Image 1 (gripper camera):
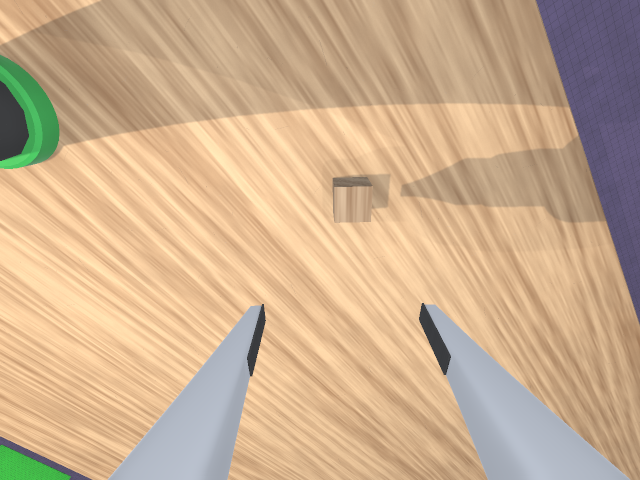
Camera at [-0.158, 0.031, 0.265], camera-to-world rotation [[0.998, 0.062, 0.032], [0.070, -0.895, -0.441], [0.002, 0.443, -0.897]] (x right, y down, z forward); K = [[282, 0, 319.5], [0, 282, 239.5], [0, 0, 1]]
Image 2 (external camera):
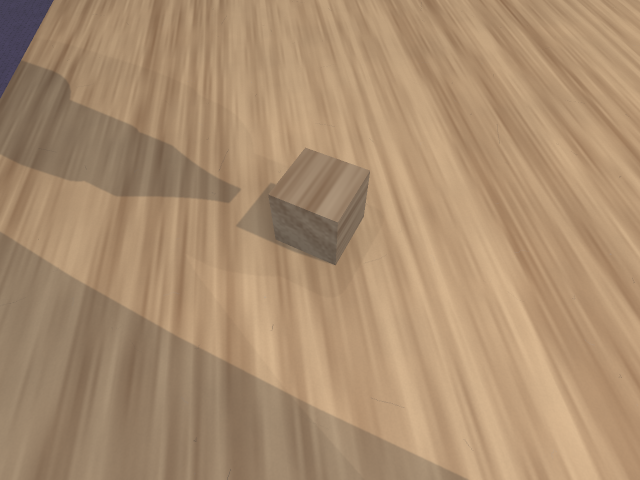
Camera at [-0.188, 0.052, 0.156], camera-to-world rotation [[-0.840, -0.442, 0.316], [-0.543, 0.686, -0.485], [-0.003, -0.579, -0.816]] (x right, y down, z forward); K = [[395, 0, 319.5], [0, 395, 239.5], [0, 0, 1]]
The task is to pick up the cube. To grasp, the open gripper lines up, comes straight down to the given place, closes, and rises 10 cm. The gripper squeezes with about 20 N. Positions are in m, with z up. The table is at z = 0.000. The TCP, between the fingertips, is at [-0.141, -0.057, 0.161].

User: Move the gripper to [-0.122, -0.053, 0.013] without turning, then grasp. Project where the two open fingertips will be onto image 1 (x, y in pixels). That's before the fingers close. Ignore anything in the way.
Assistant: [313, 204] and [391, 203]

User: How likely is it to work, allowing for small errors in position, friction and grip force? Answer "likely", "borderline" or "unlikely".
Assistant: likely

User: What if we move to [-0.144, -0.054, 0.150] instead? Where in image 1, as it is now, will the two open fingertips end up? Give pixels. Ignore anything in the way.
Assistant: [264, 294] and [410, 293]

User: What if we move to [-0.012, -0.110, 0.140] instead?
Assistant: [477, 367] and [592, 366]

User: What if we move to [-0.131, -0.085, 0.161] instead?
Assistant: [287, 357] and [428, 355]

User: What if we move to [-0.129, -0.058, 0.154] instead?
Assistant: [293, 305] and [440, 304]

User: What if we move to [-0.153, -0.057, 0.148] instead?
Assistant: [247, 294] and [390, 293]

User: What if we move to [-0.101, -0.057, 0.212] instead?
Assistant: [367, 430] and [602, 428]

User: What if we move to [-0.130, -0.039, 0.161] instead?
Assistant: [290, 283] and [454, 282]

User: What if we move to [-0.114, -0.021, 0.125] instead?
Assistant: [327, 218] and [464, 216]
